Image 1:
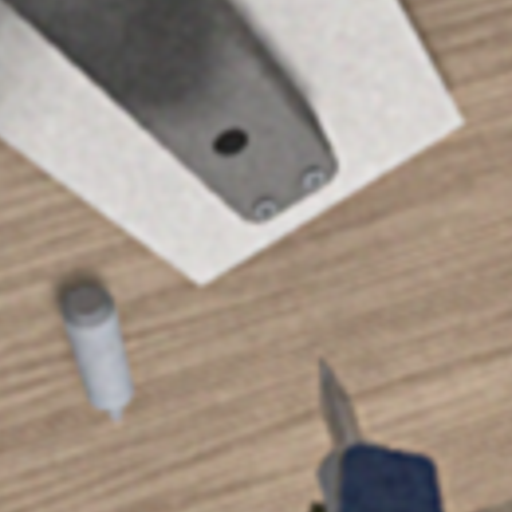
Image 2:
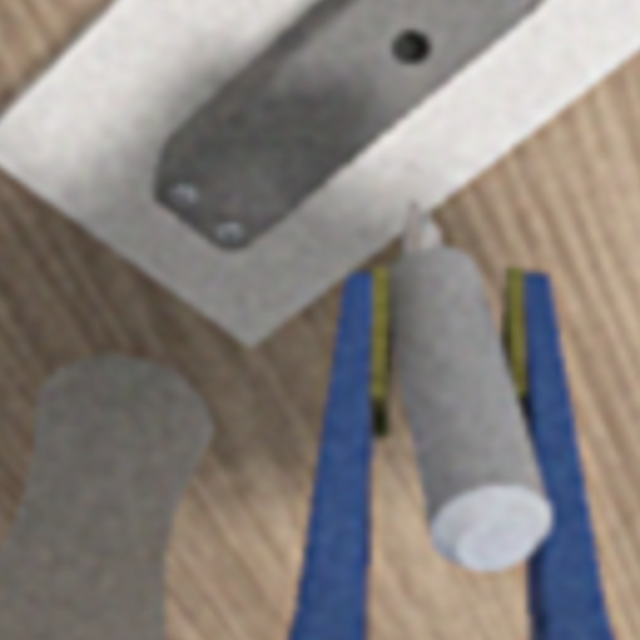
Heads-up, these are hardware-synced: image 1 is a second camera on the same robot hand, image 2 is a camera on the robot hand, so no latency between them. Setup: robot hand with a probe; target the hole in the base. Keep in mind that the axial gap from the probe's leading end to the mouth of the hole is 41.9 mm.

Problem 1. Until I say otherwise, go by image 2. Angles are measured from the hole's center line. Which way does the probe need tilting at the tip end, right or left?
Right

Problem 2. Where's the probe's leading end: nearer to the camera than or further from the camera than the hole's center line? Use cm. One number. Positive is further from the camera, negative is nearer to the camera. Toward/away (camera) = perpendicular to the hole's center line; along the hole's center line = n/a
-0.1
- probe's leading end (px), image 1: (321, 358)
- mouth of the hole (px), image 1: (230, 142)
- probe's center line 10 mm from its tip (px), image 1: (341, 421)
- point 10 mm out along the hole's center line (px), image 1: (249, 189)
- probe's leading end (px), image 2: (412, 203)
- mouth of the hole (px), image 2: (410, 47)
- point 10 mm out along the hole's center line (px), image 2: (410, 80)
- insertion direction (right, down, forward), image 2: [0.00, -0.59, 0.81]
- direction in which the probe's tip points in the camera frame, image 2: [-0.15, -0.59, 0.79]
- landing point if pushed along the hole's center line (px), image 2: (416, 44)
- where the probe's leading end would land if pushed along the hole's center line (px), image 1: (233, 146)
